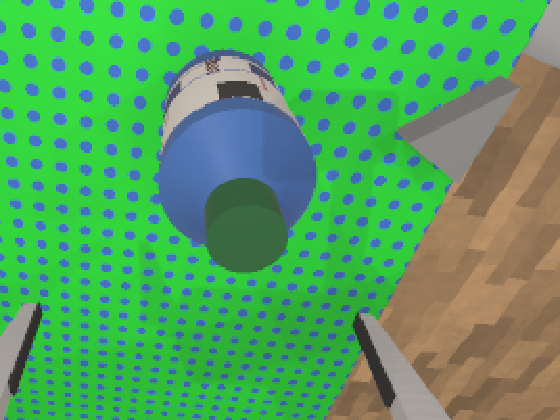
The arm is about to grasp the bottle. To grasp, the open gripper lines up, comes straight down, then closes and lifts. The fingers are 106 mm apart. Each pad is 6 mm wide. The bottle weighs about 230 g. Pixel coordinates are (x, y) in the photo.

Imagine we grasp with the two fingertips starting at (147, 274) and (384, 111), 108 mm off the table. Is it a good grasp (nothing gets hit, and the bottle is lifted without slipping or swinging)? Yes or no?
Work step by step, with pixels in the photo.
Way in: clear.
The fingers overlap it by 21 mm from their tips.
Width at the pads: 28 mm
Once gripped, the pads press on it about 25° from head-on.
Weight: about 230 g
Center of mass: (228, 149), 1 mm horizontally from the middle of where it's gripped
The pads can hold that.
Answer: Yes
